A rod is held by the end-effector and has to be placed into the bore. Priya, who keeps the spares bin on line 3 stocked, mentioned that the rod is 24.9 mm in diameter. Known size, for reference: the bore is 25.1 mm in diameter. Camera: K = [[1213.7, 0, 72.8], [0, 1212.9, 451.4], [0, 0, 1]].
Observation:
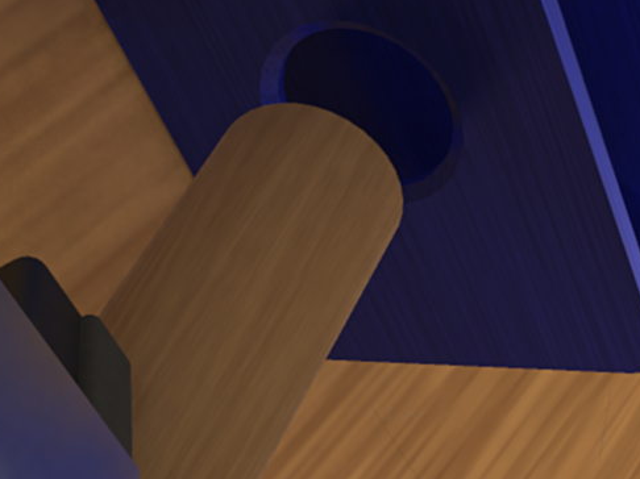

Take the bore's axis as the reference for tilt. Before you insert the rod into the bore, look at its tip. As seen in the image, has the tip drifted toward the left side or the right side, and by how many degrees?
The left side, 3 degrees
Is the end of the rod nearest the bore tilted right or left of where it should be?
left
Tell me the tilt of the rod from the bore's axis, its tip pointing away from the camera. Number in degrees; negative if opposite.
5
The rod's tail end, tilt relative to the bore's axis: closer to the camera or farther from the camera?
closer
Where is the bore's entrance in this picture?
[357, 118]
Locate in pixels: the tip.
[313, 177]
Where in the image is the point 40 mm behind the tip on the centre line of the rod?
[176, 398]
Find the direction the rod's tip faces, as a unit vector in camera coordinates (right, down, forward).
[0.48, -0.73, 0.49]
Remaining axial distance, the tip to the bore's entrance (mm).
12.3 mm
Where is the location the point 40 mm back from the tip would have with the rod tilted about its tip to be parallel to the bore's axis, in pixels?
[148, 399]
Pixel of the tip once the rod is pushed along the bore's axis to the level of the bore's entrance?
[357, 117]
